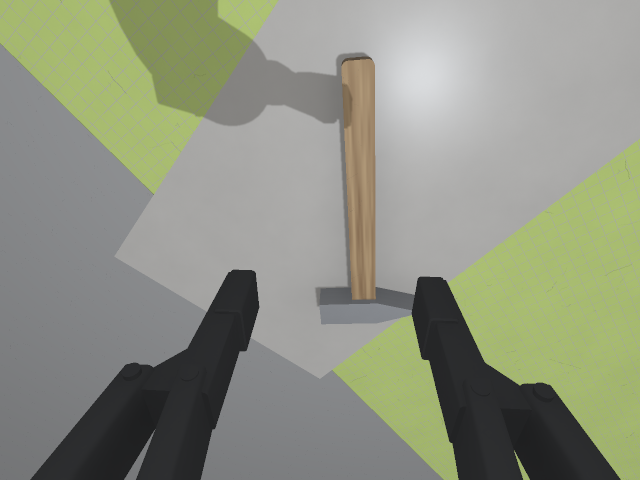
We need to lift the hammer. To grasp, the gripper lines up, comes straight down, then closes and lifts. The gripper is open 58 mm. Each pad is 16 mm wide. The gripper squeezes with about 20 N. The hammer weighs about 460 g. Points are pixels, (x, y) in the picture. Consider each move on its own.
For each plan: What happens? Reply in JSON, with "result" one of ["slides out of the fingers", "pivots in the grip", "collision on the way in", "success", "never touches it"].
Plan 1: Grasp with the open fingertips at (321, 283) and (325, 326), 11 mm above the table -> {"result": "success"}
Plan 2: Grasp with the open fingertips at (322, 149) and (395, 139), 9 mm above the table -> {"result": "pivots in the grip"}
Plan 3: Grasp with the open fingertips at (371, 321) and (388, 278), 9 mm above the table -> {"result": "success"}
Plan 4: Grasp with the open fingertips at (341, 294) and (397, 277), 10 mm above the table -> {"result": "collision on the way in"}
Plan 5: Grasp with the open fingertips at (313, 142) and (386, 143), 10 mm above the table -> {"result": "pivots in the grip"}
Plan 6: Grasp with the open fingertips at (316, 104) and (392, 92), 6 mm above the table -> {"result": "pivots in the grip"}
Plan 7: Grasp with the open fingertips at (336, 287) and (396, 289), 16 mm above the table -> {"result": "success"}
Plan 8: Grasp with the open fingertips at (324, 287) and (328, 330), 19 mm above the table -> {"result": "success"}
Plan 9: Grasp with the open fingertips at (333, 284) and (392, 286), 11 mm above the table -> {"result": "success"}
